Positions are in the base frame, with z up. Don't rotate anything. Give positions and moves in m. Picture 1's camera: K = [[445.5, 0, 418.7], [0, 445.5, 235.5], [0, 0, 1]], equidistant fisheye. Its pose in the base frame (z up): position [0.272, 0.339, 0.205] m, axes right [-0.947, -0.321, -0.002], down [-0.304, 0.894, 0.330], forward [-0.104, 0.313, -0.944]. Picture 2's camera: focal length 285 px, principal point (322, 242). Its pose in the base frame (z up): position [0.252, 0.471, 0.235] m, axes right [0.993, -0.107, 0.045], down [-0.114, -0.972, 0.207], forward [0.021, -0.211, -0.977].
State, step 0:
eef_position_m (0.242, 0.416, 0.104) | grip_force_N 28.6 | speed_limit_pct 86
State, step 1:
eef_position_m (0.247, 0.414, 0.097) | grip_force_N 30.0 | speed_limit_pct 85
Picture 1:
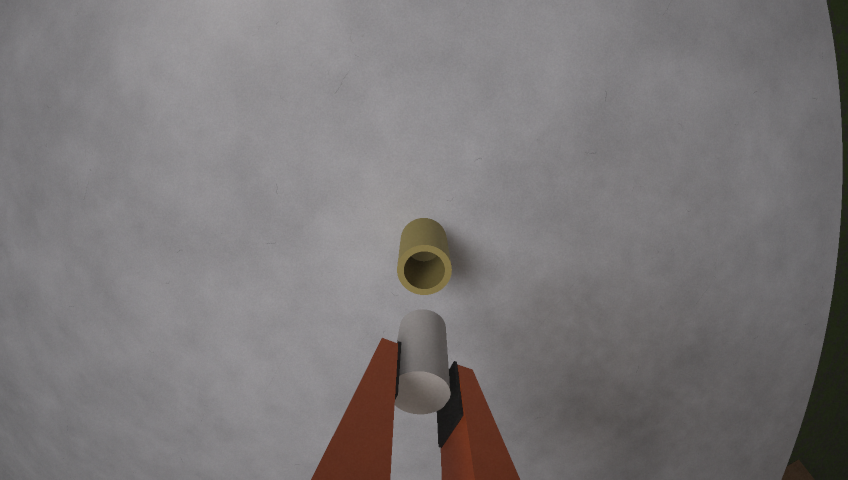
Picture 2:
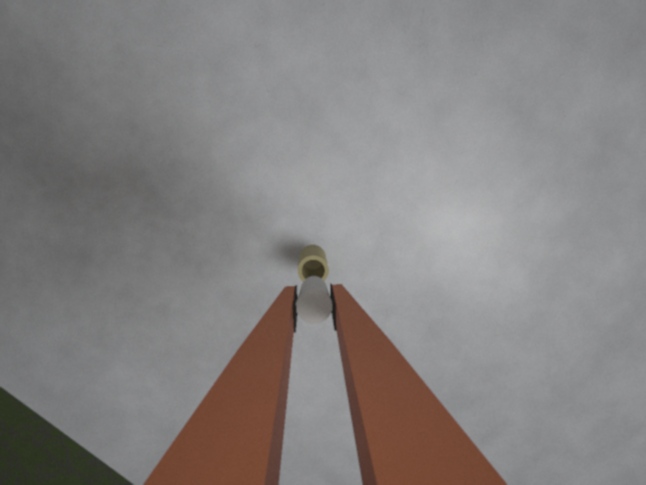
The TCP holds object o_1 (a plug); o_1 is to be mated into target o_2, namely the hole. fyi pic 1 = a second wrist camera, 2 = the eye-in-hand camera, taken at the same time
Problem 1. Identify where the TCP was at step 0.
(0.242, 0.416, 0.104)

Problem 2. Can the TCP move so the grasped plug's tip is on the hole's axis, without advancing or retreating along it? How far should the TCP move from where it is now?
(0.000, -0.002, 0.000)

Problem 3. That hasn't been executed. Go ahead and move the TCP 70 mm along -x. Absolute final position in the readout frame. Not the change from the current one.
(0.177, 0.414, 0.097)
